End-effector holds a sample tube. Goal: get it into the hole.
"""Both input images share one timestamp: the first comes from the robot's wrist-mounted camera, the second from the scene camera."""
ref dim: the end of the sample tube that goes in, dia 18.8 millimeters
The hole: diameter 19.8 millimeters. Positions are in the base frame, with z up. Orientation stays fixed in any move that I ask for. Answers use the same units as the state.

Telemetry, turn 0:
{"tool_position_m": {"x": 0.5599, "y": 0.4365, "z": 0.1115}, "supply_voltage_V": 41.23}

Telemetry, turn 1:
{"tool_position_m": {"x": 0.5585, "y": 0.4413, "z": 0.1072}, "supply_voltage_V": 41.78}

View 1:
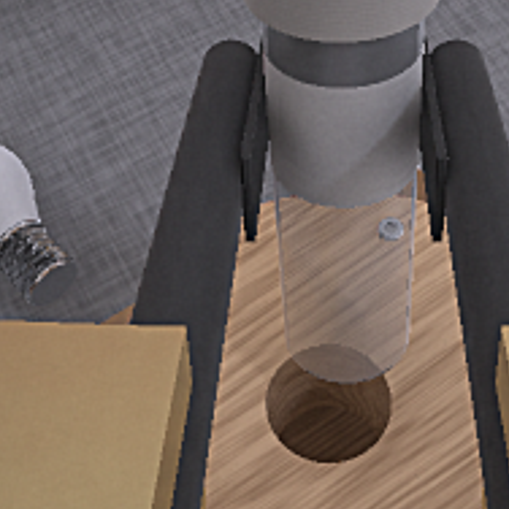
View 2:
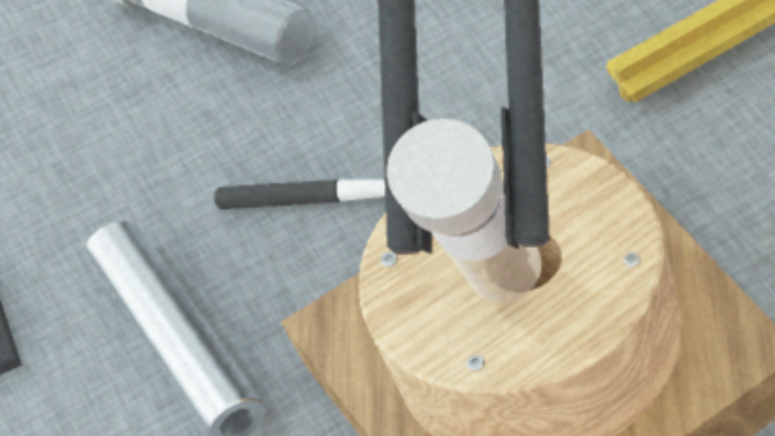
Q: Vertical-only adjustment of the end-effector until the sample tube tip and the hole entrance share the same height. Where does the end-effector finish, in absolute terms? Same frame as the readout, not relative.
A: {"x": 0.5585, "y": 0.4413, "z": 0.0986}
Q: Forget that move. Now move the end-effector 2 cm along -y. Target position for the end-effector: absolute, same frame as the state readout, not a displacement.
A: {"x": 0.5585, "y": 0.4213, "z": 0.1072}
